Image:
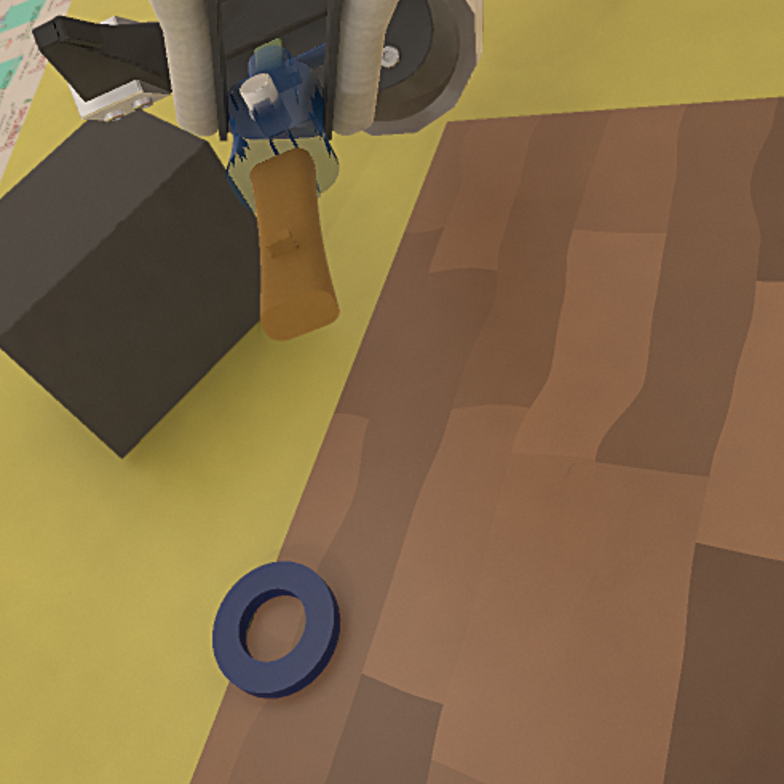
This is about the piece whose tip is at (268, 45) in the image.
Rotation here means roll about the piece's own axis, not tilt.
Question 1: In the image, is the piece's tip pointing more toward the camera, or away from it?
Away
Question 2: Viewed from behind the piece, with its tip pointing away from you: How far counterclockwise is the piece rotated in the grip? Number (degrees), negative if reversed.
25
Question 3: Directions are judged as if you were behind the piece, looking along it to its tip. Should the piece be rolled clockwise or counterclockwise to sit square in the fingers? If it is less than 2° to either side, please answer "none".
Clockwise
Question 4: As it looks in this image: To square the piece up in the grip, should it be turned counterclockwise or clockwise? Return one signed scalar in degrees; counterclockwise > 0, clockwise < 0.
-25
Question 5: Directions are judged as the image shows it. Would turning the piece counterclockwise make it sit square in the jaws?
No
